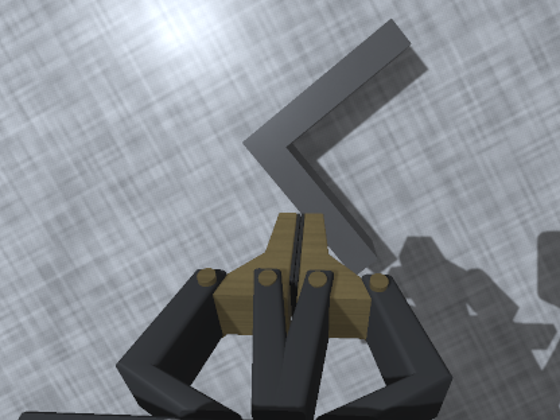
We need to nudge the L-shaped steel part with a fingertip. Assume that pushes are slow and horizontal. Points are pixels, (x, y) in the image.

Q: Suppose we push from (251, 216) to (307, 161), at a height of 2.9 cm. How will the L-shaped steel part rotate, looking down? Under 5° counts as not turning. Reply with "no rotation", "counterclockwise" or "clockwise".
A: no rotation
